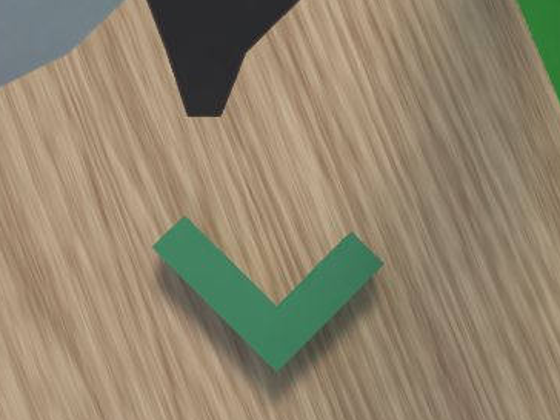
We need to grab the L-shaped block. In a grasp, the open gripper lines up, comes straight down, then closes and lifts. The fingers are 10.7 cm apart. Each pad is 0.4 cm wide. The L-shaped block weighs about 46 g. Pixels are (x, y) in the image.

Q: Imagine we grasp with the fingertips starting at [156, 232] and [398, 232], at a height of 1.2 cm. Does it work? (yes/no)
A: no
